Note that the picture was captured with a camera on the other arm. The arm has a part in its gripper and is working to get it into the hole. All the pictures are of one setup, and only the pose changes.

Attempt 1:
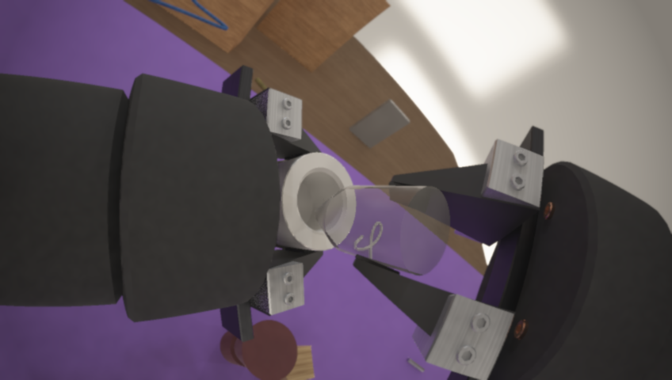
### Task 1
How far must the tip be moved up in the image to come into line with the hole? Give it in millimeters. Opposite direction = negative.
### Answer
5.4
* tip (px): x=320, y=213
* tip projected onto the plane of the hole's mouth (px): x=318, y=213

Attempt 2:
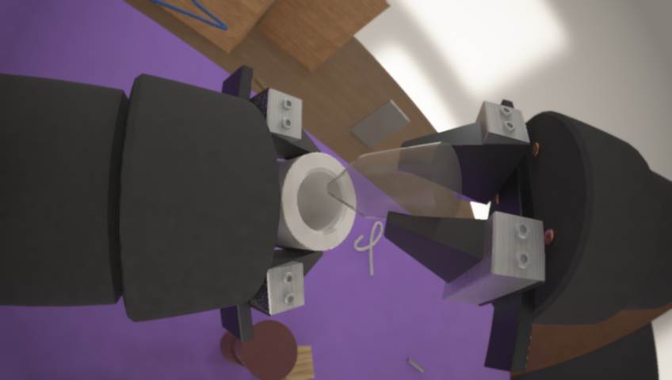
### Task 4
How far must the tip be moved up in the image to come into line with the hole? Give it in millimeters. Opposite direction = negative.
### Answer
-5.2
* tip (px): x=331, y=188
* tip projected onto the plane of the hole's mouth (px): x=327, y=189

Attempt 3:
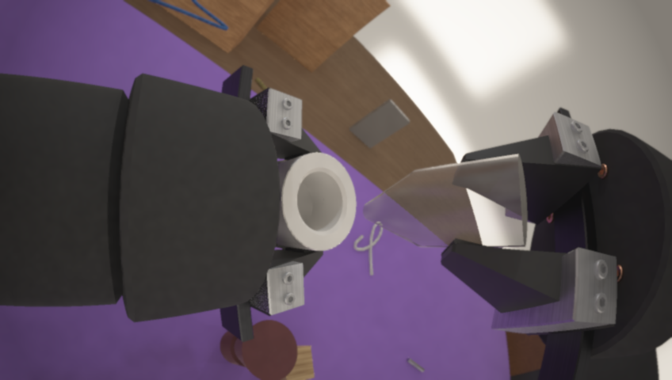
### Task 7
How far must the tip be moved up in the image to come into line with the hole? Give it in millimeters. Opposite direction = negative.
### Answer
5.4
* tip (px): x=368, y=211
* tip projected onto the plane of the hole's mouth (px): x=321, y=213

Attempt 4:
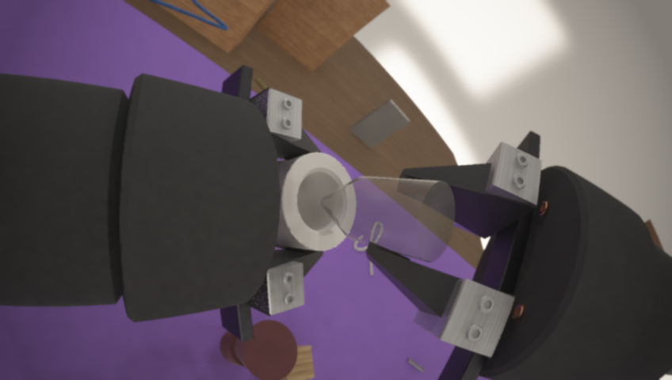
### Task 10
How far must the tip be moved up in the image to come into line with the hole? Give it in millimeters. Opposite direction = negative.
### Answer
0.6
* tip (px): x=326, y=202
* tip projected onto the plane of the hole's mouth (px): x=325, y=202

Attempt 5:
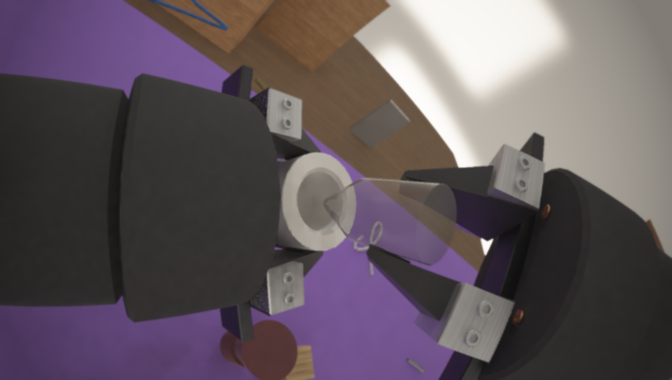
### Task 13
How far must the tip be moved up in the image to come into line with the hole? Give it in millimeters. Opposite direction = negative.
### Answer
1.2
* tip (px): x=328, y=203
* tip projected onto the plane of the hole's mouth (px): x=327, y=203

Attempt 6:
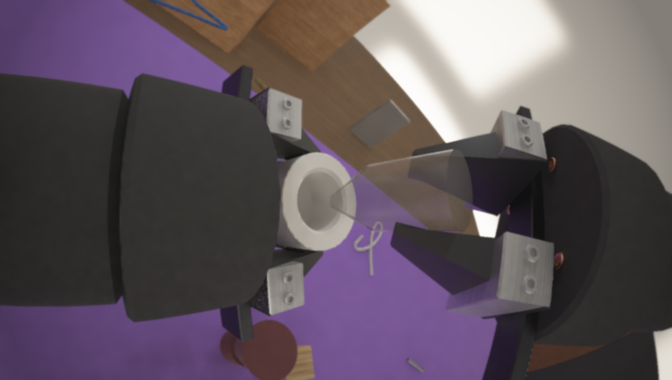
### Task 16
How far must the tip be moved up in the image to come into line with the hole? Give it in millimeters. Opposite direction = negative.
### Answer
0.5
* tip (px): x=334, y=201
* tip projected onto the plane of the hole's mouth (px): x=324, y=202
